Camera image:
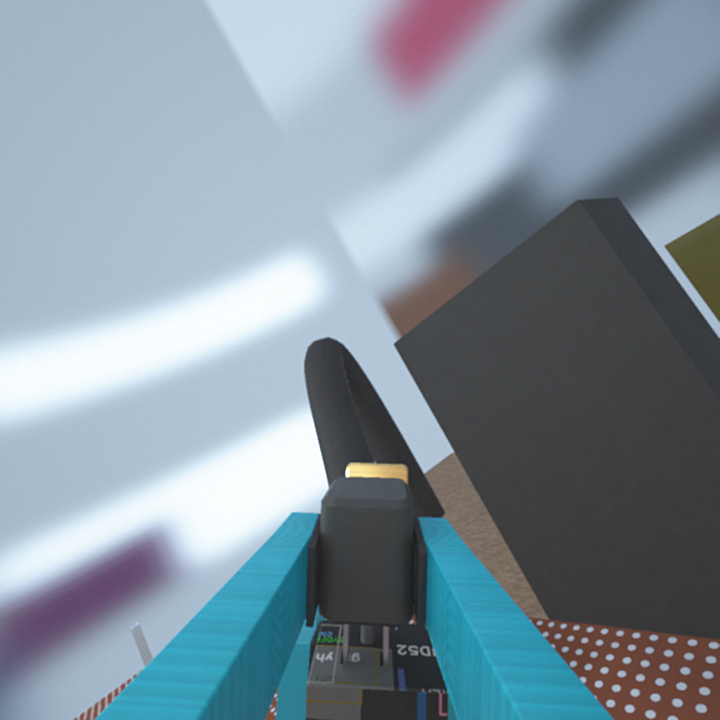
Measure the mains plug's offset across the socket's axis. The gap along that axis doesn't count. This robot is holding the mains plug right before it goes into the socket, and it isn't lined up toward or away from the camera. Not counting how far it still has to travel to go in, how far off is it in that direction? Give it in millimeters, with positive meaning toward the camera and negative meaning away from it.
+2.9 mm

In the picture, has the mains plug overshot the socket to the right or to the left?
It has overshot to the right.

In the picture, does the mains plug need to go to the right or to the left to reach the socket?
It needs to go to the left.
